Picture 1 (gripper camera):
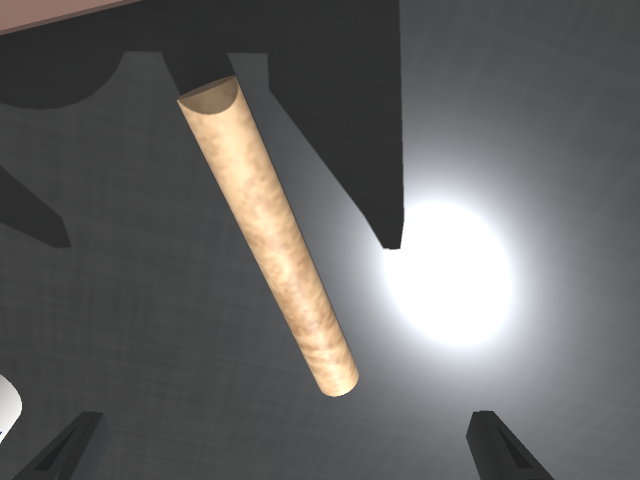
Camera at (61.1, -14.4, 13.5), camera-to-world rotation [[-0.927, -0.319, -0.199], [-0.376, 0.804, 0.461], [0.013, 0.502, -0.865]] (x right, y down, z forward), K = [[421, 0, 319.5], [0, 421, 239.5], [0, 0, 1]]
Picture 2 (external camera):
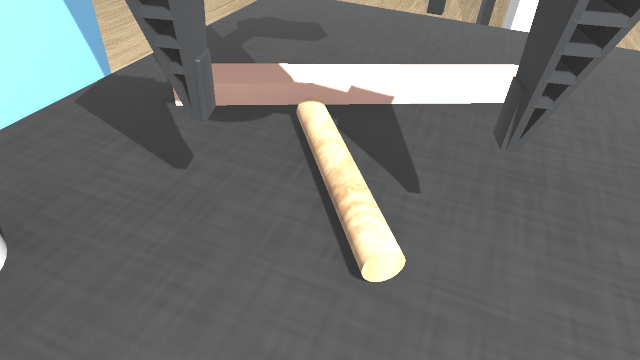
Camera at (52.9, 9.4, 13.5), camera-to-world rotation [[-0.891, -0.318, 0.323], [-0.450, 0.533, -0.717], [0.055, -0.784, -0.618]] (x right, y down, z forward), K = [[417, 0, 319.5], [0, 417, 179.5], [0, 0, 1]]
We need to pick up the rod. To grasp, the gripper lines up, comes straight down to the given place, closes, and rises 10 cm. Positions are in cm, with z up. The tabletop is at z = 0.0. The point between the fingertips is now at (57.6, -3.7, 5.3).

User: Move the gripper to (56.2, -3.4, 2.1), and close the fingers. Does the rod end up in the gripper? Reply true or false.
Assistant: false

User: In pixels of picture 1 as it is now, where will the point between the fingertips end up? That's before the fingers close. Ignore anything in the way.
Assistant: (326, 363)

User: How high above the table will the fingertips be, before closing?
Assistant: 2.1 cm

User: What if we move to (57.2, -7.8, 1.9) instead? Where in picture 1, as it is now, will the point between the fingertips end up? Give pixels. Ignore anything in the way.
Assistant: (348, 261)

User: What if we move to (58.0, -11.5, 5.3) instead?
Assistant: (396, 202)

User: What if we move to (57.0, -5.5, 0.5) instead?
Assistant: (325, 290)

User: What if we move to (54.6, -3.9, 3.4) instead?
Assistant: (372, 393)

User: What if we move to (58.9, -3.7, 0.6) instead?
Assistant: (265, 311)

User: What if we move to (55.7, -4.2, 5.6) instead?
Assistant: (353, 435)

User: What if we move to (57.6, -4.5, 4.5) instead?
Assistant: (300, 384)
